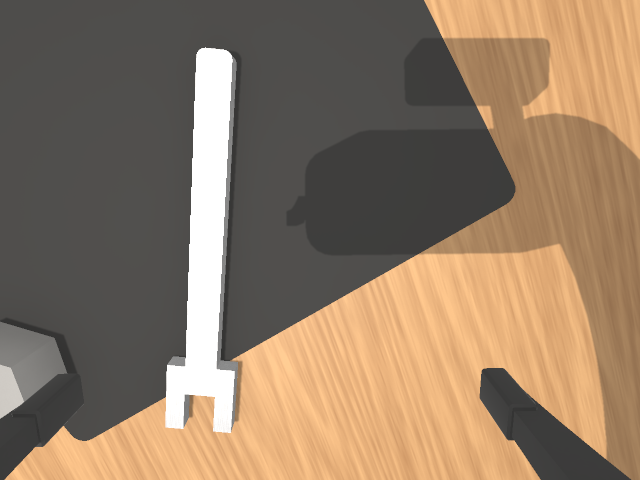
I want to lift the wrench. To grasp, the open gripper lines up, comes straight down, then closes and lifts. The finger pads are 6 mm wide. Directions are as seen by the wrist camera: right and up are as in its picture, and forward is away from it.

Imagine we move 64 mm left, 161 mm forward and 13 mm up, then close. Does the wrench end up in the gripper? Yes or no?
Yes

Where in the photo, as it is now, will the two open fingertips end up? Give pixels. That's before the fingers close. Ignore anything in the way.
(131, 277) and (285, 275)

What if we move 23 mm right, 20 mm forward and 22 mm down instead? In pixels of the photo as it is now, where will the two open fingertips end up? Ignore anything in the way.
(197, 438) and (528, 433)
